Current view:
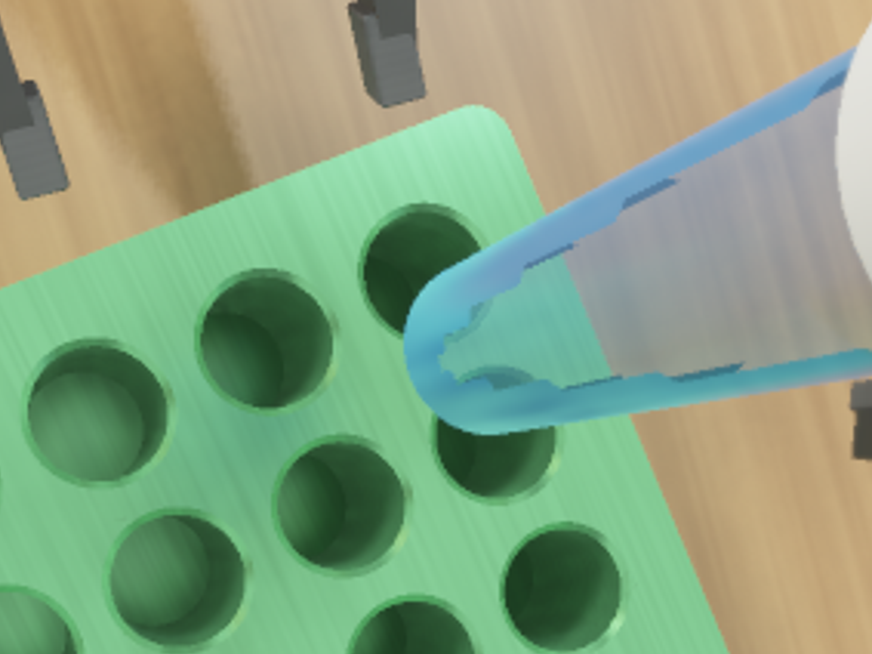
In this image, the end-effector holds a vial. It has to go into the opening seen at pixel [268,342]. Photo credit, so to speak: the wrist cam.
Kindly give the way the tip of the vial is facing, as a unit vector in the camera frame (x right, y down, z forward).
[-0.33, -0.04, 0.94]
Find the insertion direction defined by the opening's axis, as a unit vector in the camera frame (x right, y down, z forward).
[-0.33, -0.04, 0.94]
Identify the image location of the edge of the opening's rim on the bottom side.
[269, 408]
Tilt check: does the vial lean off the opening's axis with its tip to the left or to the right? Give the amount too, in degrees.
0°
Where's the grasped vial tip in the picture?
[486, 348]
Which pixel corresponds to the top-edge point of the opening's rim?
[268, 275]
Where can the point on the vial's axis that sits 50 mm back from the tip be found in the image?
[619, 303]
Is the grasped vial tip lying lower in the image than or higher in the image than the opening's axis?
Lower
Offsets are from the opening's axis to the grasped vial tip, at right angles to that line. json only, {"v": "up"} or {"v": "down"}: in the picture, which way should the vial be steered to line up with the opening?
{"v": "up"}
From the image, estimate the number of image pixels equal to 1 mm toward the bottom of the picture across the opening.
5.9
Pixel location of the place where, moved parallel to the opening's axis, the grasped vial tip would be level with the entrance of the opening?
[358, 391]
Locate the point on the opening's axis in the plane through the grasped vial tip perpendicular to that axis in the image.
[366, 279]
